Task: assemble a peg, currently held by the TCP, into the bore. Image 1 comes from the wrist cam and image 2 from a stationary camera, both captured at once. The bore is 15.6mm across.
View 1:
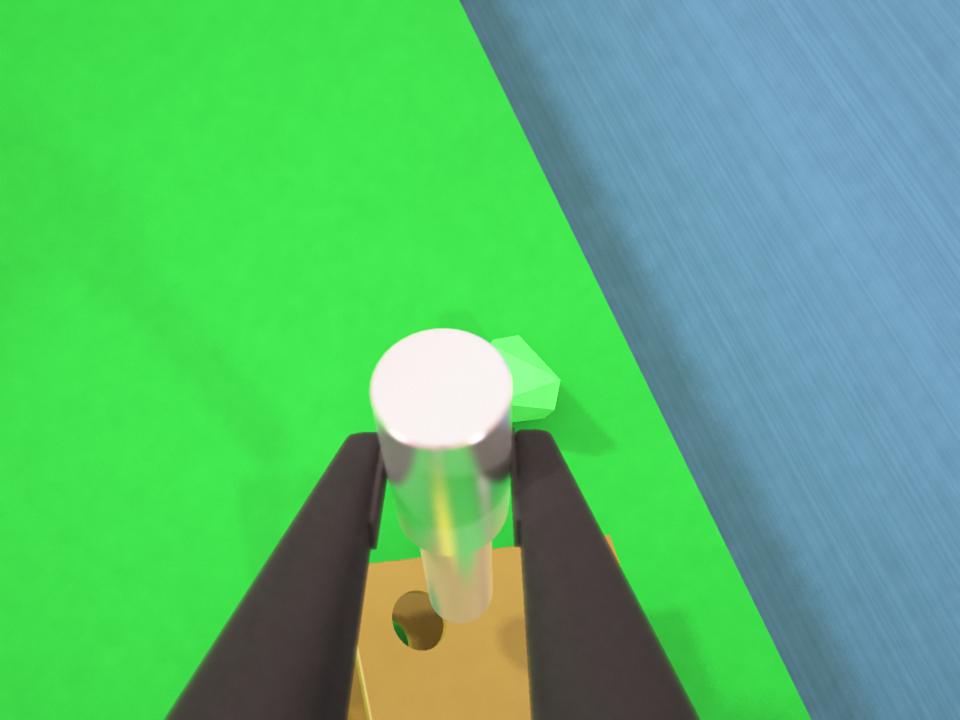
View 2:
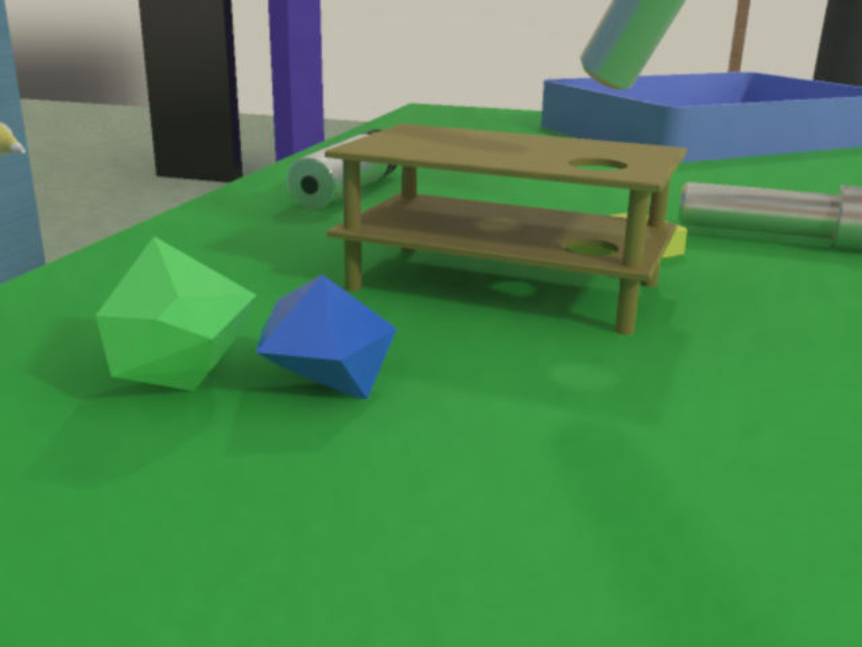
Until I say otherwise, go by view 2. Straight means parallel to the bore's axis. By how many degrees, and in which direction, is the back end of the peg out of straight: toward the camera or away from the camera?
13°, toward the camera

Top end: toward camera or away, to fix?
away

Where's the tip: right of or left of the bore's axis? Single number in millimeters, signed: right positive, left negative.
-0.6
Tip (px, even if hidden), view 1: [460, 593]
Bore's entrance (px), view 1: [419, 620]
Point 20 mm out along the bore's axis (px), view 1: [453, 596]
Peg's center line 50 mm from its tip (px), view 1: [452, 507]
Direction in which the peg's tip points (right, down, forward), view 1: [0.01, 0.57, 0.82]
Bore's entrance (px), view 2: [597, 164]
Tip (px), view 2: [603, 76]
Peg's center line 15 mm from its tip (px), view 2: [634, 22]
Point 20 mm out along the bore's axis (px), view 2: [604, 85]
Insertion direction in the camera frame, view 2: [-0.02, 0.93, 0.38]
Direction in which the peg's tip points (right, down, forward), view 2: [-0.40, 0.70, 0.59]
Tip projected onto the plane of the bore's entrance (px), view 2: [595, 163]
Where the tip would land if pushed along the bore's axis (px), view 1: [422, 620]

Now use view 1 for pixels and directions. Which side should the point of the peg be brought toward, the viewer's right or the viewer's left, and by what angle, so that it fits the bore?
The viewer's left, 29°

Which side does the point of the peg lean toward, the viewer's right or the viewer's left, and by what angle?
The viewer's right, 29°
